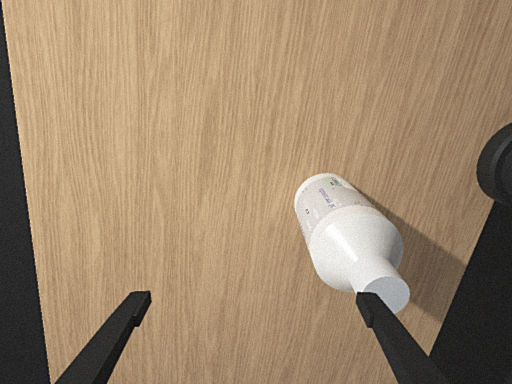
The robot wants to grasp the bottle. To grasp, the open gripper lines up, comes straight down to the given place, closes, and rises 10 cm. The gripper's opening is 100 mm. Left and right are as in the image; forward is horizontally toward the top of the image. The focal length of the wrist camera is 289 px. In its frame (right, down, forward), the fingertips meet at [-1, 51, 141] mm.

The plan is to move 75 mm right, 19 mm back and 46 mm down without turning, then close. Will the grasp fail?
No.

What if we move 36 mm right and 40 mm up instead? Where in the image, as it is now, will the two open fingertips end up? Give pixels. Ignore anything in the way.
[214, 370] and [493, 371]

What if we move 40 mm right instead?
[232, 295] and [436, 296]

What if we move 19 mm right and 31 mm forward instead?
[184, 238] and [404, 240]

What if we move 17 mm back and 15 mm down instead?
[164, 302] and [343, 303]
